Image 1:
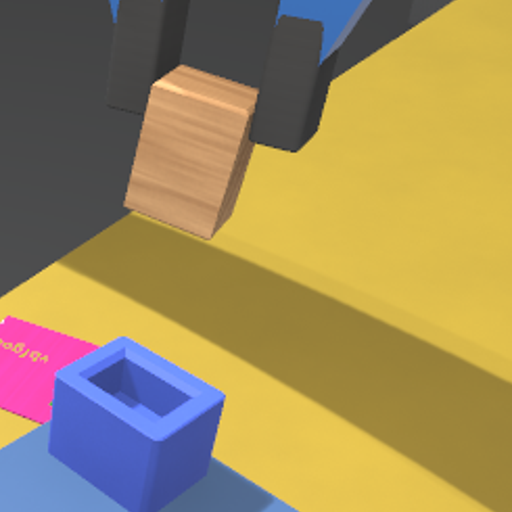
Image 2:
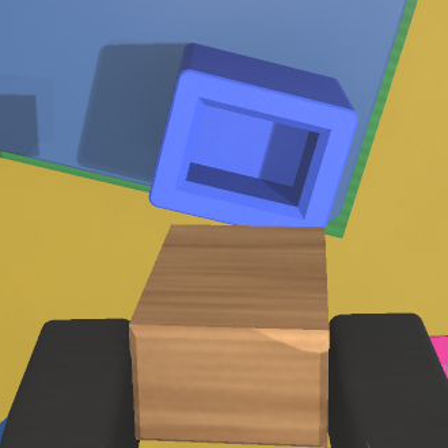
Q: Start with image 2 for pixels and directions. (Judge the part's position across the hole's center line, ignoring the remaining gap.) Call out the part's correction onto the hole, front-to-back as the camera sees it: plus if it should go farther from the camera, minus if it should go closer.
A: +1 mm

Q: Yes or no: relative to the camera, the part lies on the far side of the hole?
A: No

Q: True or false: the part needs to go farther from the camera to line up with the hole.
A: True

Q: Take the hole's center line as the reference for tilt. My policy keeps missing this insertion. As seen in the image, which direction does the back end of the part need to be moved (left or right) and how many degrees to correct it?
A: Right, 5.6 degrees

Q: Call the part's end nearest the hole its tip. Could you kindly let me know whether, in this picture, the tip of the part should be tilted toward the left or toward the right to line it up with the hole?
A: The tip should be tilted toward the left.

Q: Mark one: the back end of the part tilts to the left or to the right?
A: left

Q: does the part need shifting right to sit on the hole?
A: yes

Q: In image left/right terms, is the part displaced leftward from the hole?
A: Yes

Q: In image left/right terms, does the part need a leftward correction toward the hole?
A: No

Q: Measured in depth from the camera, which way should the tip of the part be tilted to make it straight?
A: Toward the camera

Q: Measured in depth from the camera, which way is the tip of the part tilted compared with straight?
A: Away from the camera

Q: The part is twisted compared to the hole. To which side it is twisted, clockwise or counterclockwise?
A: Counterclockwise
